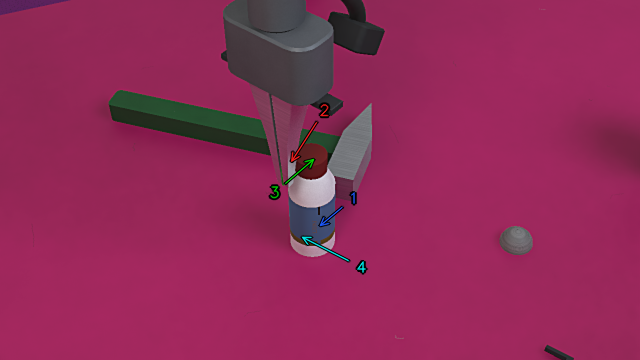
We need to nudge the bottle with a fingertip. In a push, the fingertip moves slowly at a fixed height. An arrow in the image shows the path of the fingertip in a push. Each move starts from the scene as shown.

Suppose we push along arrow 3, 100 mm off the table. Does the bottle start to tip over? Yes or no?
Yes

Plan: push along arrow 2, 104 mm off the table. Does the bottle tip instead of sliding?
Yes
